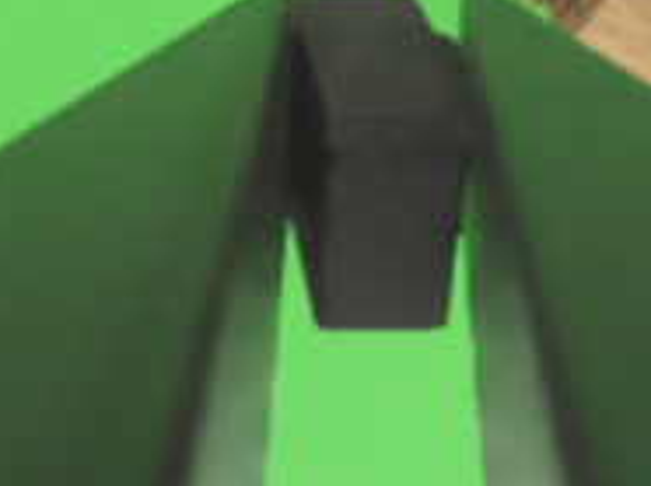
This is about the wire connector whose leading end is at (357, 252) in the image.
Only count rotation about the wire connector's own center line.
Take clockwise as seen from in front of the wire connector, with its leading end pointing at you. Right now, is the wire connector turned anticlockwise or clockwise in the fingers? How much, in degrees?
Clockwise, 9.1 degrees

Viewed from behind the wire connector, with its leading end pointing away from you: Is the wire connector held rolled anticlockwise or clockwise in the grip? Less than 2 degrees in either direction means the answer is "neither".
Anticlockwise

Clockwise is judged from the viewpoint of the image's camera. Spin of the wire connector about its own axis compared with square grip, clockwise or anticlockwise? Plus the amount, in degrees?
Anticlockwise, 9.1 degrees

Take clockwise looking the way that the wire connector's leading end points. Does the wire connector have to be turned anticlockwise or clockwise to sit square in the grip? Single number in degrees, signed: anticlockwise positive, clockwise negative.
-9.1
